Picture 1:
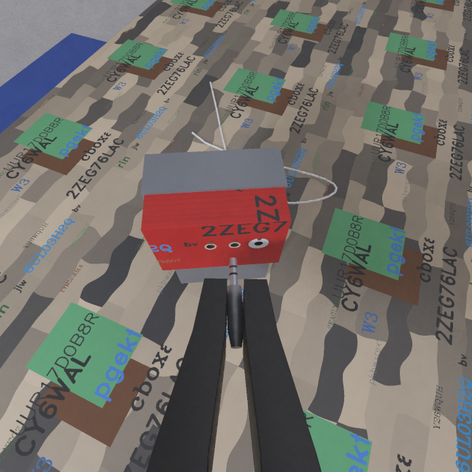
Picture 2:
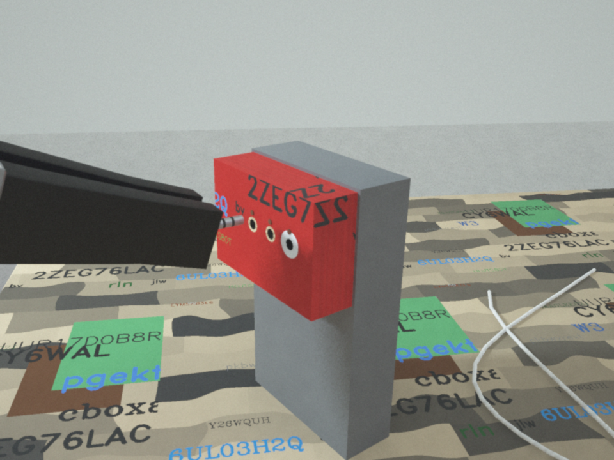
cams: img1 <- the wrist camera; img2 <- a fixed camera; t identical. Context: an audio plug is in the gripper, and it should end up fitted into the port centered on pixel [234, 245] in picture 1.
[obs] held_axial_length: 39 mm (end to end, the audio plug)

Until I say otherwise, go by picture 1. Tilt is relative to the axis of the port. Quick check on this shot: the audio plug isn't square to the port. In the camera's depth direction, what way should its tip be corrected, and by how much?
Toward the camera, 2°
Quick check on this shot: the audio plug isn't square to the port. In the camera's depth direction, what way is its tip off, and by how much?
Away from the camera, 2°
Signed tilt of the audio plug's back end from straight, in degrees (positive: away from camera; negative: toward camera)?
-2°
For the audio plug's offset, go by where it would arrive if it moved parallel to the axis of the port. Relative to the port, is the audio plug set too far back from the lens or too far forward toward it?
Too far forward toward the lens, 7.7 mm.
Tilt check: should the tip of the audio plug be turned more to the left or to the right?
left
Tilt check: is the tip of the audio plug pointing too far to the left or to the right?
right
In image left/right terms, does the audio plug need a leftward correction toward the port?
No
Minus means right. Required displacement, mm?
-1.4 mm
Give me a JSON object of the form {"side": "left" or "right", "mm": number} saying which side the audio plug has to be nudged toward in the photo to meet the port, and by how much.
{"side": "right", "mm": 1.4}
